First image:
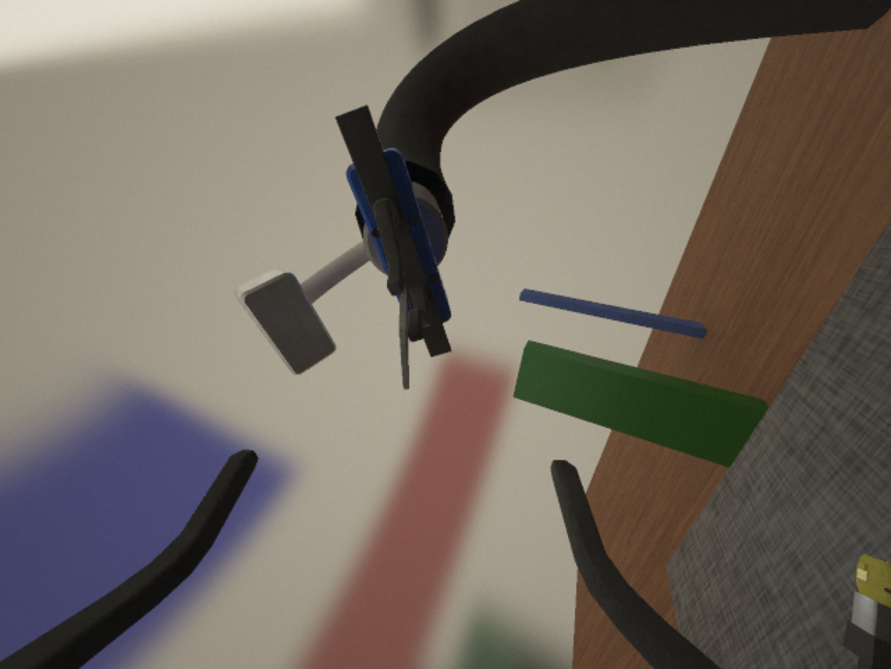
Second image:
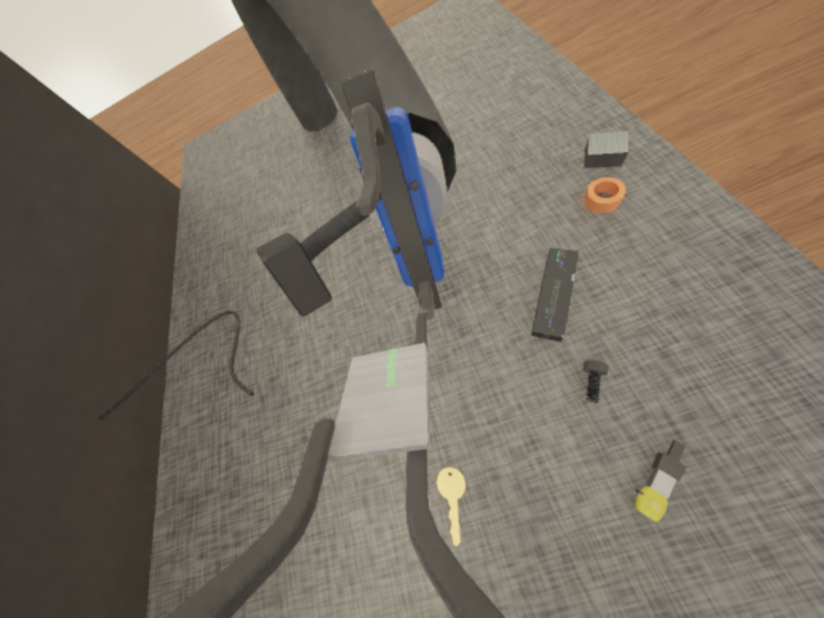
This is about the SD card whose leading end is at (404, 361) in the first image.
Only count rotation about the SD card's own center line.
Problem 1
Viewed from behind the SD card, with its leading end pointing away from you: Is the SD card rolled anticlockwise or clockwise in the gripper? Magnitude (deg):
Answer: 17° anticlockwise

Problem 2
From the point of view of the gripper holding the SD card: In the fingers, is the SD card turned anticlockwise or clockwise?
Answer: anticlockwise

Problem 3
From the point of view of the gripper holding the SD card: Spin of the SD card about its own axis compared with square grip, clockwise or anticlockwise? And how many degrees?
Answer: 17° anticlockwise

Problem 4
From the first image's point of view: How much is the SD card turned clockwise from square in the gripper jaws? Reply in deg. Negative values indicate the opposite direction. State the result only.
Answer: 17

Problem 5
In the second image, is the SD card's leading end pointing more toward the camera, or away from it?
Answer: away
